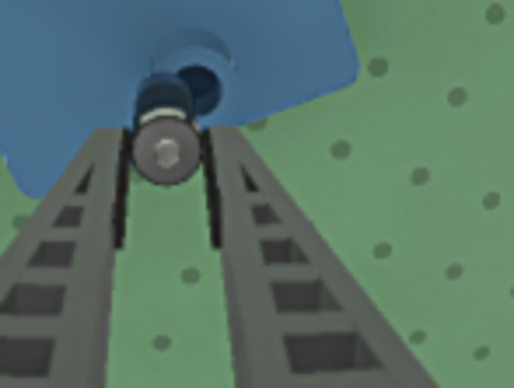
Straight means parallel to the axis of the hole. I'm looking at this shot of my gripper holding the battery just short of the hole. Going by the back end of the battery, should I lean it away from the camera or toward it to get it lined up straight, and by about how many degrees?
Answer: Away from the camera, 9°

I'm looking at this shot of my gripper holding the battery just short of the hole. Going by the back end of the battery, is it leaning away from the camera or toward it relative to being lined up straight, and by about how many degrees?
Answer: Toward the camera, 9°

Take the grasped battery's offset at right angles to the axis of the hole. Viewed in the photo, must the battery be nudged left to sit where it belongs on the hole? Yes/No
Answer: No

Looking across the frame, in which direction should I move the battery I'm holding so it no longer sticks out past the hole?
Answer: To the right.
